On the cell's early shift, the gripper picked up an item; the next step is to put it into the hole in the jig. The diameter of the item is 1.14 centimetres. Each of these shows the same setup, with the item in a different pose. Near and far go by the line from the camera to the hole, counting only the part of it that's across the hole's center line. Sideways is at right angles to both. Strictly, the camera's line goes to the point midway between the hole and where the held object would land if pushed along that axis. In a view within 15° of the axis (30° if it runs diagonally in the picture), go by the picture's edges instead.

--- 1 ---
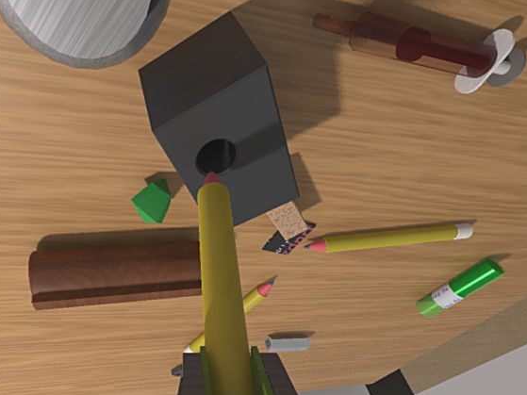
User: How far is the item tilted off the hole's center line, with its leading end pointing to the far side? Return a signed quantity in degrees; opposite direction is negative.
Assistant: 4

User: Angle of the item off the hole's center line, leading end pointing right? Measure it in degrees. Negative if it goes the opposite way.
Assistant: 9

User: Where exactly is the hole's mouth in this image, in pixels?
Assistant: (217, 158)

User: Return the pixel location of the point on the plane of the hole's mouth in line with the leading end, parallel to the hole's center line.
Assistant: (210, 169)

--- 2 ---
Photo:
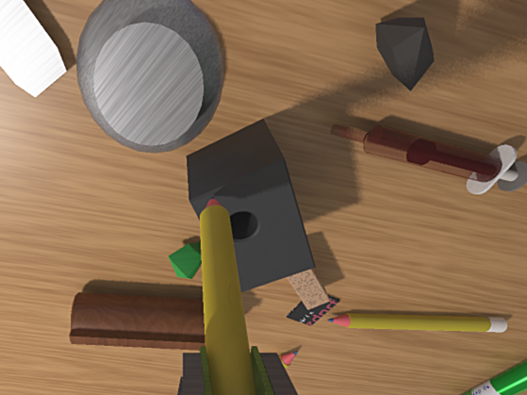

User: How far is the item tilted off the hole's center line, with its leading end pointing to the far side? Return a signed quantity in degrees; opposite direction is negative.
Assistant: -1

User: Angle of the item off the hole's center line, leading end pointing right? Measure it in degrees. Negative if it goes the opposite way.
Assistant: 2

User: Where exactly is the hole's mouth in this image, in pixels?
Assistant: (241, 227)

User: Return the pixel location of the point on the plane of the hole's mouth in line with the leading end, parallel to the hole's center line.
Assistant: (212, 195)
